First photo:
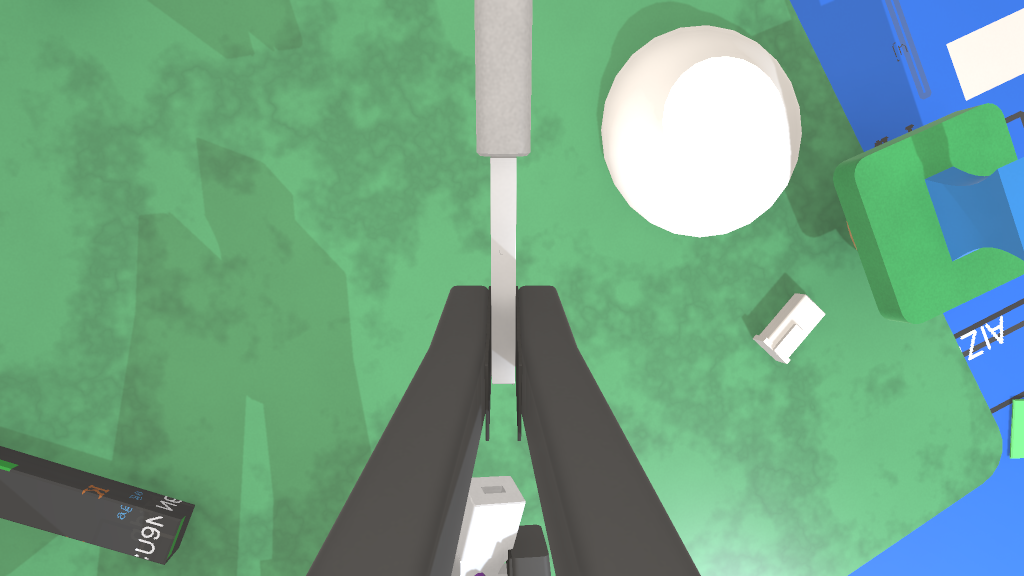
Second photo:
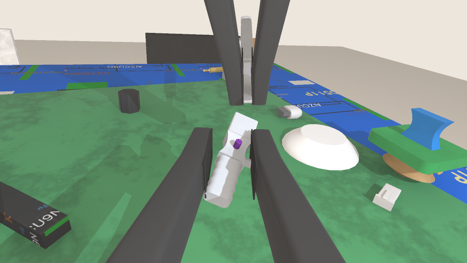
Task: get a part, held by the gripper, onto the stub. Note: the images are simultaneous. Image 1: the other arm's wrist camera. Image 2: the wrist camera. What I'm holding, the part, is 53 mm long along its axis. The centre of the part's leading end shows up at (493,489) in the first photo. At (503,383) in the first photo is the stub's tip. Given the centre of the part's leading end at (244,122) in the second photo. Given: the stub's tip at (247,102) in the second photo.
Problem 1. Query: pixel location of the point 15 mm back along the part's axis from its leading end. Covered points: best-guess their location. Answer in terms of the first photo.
(480,539)

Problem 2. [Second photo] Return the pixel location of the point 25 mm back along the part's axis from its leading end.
(233,153)

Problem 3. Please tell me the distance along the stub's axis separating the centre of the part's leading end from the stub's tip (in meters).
0.0264

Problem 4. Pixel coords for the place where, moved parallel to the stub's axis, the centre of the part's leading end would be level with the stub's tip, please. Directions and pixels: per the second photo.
(244,96)

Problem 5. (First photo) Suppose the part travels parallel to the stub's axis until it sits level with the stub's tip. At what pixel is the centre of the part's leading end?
(492,393)

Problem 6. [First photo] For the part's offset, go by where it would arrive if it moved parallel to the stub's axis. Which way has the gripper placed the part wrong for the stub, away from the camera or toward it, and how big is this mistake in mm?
Toward the camera, 4.8 mm.

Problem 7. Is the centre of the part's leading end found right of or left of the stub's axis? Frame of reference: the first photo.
Left

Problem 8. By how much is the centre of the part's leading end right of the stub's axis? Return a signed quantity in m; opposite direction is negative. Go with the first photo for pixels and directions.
-0.0025

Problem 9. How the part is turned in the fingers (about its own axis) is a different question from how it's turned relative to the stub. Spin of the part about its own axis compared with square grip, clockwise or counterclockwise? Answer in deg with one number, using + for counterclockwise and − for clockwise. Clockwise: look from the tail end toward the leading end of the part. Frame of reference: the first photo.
-17.6

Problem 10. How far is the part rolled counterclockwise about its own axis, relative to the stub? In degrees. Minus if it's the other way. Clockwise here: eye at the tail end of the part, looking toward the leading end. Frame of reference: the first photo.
-21.4

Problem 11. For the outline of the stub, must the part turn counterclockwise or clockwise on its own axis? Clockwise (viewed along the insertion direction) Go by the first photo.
Counterclockwise

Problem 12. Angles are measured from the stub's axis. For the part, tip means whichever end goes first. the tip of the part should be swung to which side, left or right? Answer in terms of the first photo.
left

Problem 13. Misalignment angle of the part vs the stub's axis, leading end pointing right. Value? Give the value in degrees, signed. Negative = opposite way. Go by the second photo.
12.6
